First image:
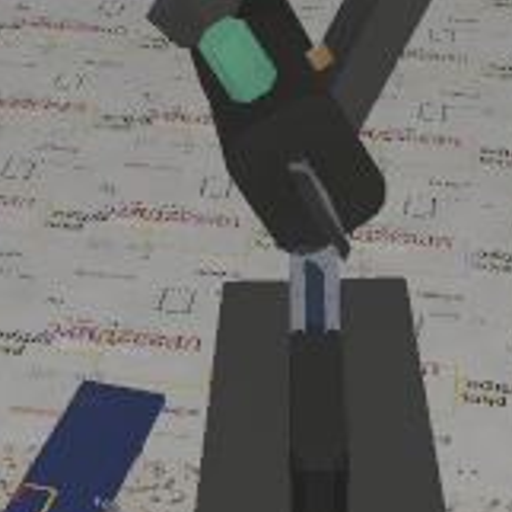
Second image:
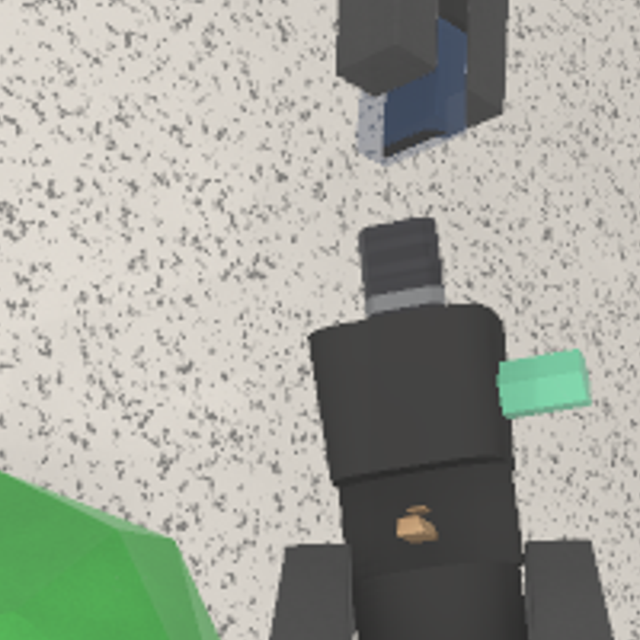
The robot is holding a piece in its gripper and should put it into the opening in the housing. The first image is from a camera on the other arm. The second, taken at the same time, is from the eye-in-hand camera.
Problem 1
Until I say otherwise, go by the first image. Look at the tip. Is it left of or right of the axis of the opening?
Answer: right
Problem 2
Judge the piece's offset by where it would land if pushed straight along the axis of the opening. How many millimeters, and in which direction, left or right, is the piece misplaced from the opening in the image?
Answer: 2 mm, right
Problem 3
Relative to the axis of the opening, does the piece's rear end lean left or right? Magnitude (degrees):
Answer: 13° left
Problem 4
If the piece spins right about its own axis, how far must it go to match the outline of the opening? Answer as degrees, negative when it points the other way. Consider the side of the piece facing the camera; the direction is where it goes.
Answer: 28
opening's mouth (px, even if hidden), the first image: [314, 296]
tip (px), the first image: [332, 232]
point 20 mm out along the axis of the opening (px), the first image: [312, 192]
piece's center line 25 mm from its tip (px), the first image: [282, 121]
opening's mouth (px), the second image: [409, 142]
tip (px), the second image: [394, 223]
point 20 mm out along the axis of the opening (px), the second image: [402, 306]
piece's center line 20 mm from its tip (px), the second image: [416, 407]
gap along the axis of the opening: 11 mm
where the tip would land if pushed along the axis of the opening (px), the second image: [398, 133]
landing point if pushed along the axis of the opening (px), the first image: [335, 293]
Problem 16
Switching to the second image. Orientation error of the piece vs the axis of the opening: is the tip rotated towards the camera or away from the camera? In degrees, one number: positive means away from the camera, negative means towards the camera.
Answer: -9
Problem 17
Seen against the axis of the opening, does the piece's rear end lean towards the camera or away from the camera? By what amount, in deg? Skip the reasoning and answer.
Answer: 9° away
